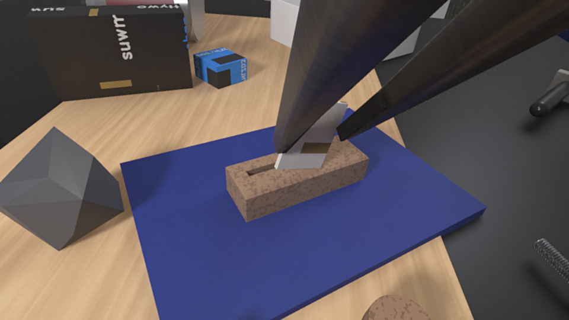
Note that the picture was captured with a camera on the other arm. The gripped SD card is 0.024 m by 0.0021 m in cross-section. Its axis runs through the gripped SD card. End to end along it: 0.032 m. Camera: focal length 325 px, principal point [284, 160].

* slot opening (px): [273, 165]
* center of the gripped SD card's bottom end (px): [298, 167]
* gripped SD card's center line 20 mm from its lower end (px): [314, 127]
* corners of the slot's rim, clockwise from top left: [245, 170], [295, 156], [299, 160], [249, 175]
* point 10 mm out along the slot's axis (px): [274, 147]
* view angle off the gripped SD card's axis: 62°
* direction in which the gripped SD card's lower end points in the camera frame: [-0.31, 0.83, 0.46]
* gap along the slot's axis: 3.7 mm
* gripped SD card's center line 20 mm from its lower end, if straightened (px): [302, 128]
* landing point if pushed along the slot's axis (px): [297, 174]

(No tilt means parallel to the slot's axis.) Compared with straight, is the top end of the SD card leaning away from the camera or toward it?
Away

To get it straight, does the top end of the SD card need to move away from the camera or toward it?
Toward

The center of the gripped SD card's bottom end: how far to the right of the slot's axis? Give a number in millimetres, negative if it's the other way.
+11.0

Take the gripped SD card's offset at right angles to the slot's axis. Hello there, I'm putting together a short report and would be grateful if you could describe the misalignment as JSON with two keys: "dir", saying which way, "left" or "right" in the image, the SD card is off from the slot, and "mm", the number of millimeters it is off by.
{"dir": "right", "mm": 11.0}

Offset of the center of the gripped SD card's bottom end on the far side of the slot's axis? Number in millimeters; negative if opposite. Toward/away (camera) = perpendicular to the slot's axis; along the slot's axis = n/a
-4.7

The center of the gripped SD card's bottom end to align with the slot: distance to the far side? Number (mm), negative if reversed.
+4.7

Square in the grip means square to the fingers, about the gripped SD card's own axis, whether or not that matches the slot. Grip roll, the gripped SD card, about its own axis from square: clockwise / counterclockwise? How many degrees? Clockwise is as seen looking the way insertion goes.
counterclockwise, 7°

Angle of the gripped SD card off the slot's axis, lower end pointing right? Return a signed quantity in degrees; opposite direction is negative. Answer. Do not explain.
-15

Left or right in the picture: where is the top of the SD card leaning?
Right
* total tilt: 17°
